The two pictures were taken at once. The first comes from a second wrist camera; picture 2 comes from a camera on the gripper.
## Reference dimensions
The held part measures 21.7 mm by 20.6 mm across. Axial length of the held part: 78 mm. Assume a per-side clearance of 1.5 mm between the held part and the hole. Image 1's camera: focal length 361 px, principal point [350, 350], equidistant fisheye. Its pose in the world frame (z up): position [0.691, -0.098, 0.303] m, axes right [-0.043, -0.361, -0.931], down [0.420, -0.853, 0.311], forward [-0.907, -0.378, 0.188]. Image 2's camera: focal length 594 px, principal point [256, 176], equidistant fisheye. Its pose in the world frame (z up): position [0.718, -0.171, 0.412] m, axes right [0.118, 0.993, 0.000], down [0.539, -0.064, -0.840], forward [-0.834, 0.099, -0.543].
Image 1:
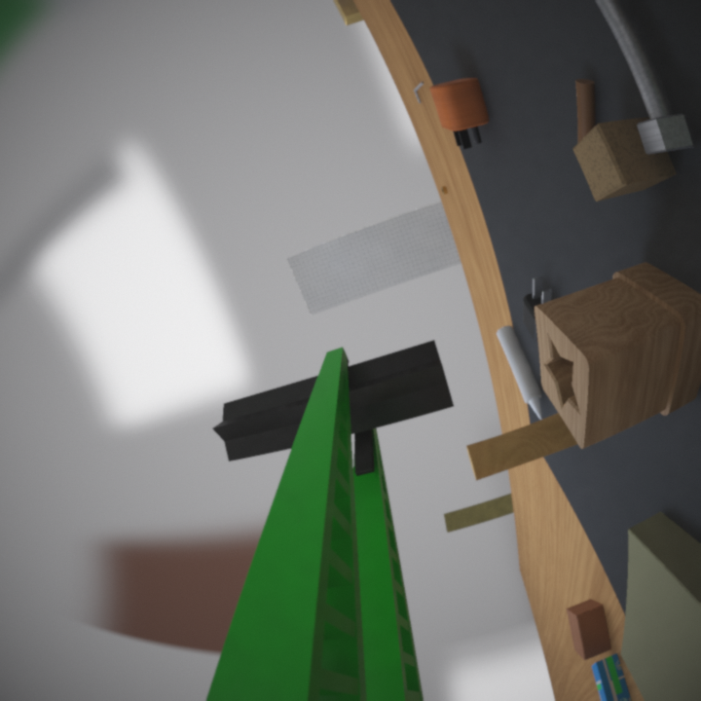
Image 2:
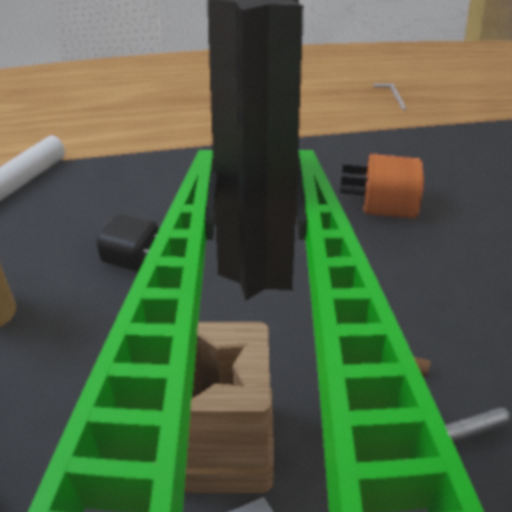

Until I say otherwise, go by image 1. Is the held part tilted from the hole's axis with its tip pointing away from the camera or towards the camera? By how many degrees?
Towards, 2°
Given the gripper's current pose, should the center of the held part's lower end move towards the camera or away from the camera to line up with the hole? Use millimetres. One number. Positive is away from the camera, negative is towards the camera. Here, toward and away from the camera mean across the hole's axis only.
9.8
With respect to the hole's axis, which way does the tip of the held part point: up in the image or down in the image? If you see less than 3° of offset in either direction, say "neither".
neither
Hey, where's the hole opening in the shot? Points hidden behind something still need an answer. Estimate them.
[560, 376]
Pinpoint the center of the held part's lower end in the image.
[445, 375]
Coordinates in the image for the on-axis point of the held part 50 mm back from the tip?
[297, 416]
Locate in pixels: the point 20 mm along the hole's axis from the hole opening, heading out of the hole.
[508, 396]
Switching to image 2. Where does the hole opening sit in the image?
[208, 364]
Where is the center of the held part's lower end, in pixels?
[258, 275]
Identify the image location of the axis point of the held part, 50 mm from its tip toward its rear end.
[258, 112]
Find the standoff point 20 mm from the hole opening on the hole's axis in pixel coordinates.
[205, 322]
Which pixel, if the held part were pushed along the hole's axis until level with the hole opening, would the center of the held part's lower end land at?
[258, 362]
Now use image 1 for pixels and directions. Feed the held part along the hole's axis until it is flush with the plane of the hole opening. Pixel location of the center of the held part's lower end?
[557, 336]
